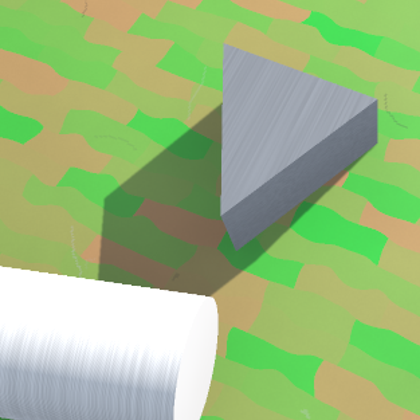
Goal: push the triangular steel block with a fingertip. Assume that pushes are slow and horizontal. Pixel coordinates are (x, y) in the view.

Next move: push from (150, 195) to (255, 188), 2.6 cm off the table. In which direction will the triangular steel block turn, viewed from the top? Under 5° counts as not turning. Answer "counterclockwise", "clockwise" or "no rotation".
counterclockwise

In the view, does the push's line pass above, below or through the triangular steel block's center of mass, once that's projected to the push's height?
Below it

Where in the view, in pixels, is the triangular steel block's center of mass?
(279, 138)
